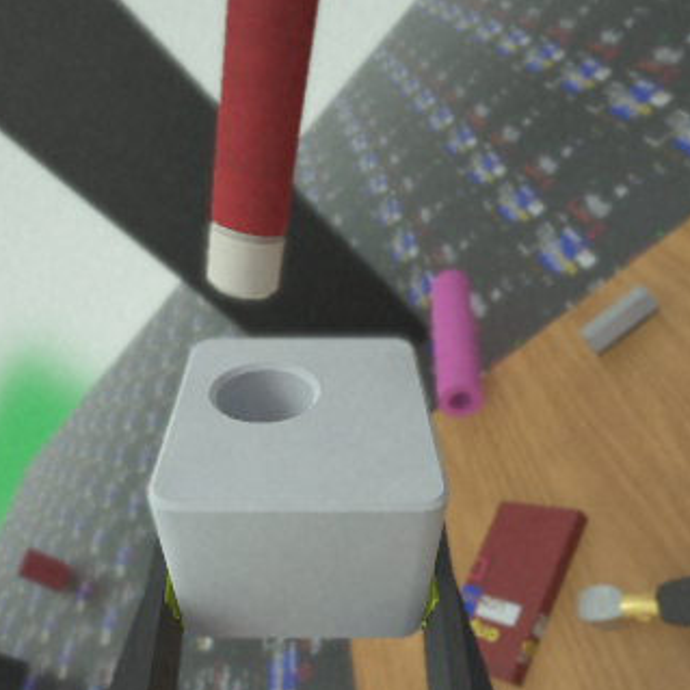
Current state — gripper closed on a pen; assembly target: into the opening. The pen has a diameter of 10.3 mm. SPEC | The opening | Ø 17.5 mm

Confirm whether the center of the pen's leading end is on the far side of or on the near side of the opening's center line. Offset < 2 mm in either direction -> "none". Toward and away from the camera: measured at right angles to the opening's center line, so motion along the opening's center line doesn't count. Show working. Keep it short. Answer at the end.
Leading end at (242, 287), opening at (264, 390)
Gap along the axis ≈ 19.7 mm
Pushed straight in, it lands at (252, 400)
Its miss has a component of 9.6 px to the near side
Scale that way ≈ 3.17 px/mm
Offset = 9.6 / 3.17 = 3.0 mm
Answer: near side
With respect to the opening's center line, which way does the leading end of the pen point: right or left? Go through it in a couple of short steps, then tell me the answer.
Leading end at (242, 287)
20 mm back along its center line: (259, 129)
If it were straight, that would be at (227, 127)
The difference has a component of 32.2 px right
At about 8.05 px/mm, that's 32.2 / 8.05 = 4.0 mm
Its rear end leans asin(4.0 / 20) = 12° that way, so its leading end points left
Answer: left
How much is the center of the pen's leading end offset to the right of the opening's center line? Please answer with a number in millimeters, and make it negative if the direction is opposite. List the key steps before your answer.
Leading end at (242, 287), opening at (264, 390)
Gap along the axis ≈ 19.7 mm
Pushed straight in, it lands at (252, 400)
Its miss has a component of 12.9 px left
Scale that way ≈ 5.76 px/mm
Offset = 12.9 / 5.76 = 2.2 mm
Answer: -2.2
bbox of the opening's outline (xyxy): [215, 365, 313, 419]
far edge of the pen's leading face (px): (241, 277)
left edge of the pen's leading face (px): (213, 283)
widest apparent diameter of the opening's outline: 99 px
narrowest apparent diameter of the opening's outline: 54 px
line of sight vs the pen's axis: 70 degrees
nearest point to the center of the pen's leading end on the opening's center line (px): (256, 278)
